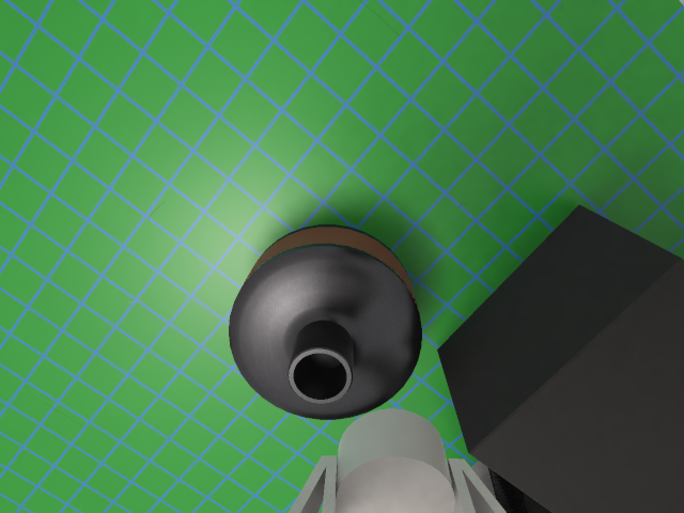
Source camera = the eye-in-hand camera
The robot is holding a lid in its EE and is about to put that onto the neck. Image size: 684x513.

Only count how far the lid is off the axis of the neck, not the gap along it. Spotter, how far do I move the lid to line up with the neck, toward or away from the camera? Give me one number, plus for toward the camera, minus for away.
-5.1 mm
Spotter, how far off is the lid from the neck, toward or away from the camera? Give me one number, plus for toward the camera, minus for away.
+5.1 mm
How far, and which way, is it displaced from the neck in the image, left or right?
18.8 mm right
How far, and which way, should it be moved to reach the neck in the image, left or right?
18.8 mm left
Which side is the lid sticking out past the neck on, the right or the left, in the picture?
right
